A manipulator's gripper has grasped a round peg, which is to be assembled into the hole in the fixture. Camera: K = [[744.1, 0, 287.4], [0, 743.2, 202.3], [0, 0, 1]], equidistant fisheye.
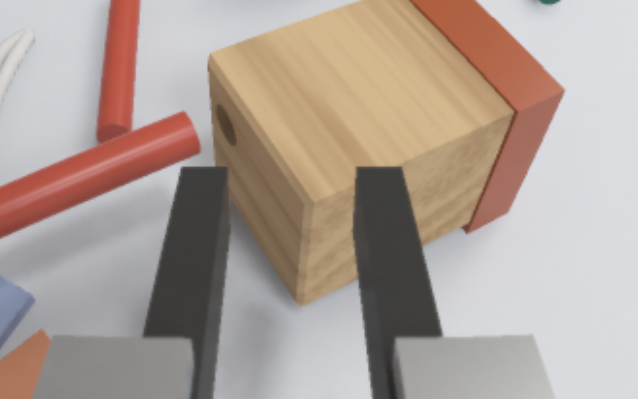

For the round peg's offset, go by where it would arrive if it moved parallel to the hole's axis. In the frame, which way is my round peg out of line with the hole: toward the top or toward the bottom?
top

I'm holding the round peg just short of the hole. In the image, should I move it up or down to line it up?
down

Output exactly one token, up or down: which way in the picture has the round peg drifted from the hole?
up
